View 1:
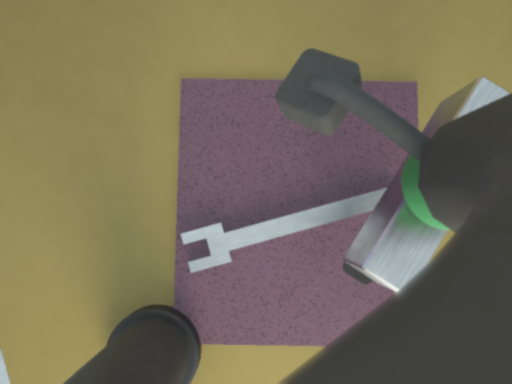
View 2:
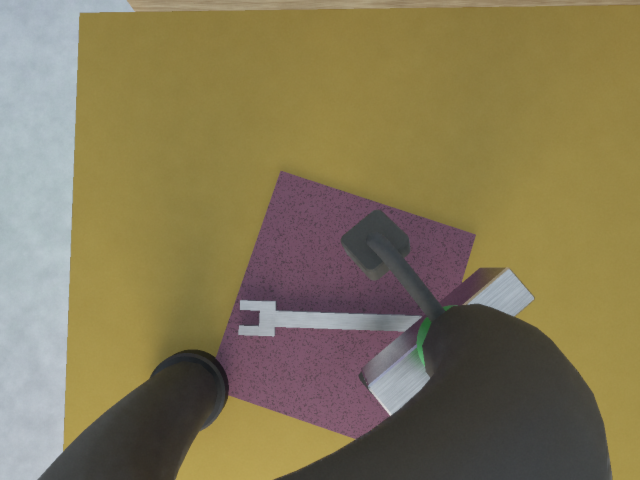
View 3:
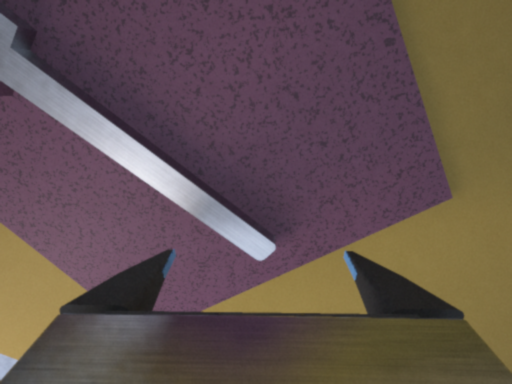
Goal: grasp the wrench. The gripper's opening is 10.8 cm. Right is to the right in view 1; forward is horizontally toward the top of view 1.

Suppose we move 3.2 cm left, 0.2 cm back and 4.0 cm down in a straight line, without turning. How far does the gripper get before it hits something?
About 2.5 cm
